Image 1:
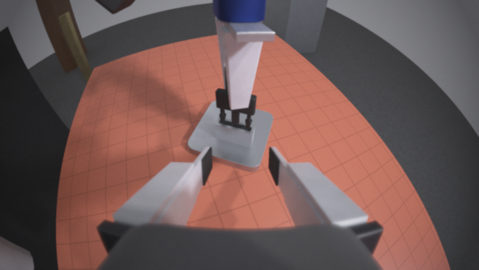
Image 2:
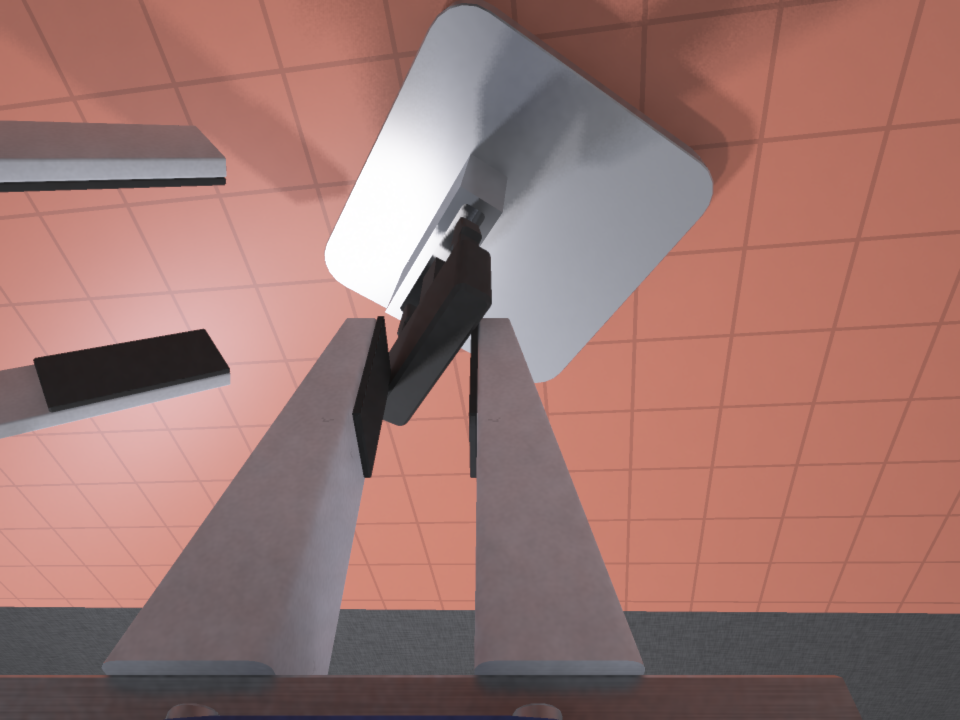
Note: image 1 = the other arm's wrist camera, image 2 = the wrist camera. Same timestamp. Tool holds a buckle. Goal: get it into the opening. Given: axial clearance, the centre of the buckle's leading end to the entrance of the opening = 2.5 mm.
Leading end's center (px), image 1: (235, 123)
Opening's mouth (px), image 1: (235, 125)
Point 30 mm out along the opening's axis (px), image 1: (235, 105)
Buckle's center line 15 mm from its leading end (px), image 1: (235, 113)
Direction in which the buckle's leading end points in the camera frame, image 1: [-0.02, 0.68, 0.74]
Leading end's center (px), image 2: (439, 271)
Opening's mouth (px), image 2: (440, 265)
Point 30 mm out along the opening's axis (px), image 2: (421, 325)
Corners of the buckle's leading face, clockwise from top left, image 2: (461, 215), (480, 226), (419, 320), (402, 312)
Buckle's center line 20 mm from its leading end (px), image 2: (434, 311)
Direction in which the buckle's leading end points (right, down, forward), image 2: [0.00, -0.61, 0.79]
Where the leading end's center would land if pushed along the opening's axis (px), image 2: (440, 267)
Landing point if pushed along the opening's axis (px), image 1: (235, 124)
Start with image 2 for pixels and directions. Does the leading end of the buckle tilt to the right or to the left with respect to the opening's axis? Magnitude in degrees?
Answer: 4.8 deg left
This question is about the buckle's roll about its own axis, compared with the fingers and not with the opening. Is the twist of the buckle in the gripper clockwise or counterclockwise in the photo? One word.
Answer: clockwise
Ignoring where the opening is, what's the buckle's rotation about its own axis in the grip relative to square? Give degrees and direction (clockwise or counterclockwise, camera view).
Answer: 31.1° clockwise
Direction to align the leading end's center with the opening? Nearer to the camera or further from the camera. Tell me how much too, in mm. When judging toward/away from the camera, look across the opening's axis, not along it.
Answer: 0.4 mm nearer
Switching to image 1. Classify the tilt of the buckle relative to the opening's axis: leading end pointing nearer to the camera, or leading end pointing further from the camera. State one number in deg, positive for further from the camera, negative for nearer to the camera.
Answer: -4.8
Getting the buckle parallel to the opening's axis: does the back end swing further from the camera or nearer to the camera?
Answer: Nearer
